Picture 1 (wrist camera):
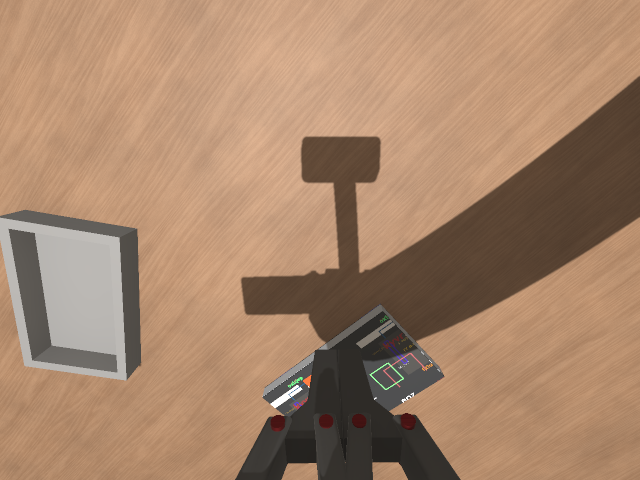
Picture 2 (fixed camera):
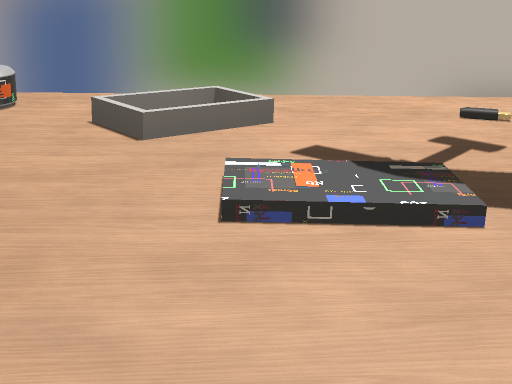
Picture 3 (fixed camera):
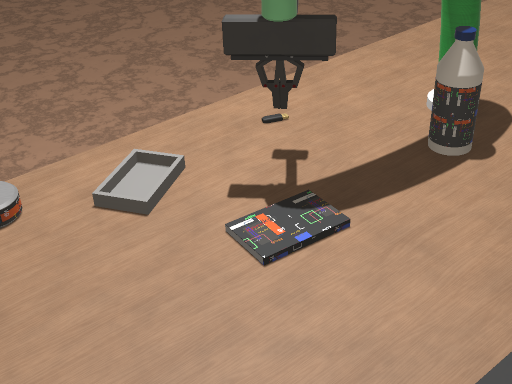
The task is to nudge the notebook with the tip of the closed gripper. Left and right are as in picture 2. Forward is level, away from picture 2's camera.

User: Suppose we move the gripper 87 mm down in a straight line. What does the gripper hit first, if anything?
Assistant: Nothing
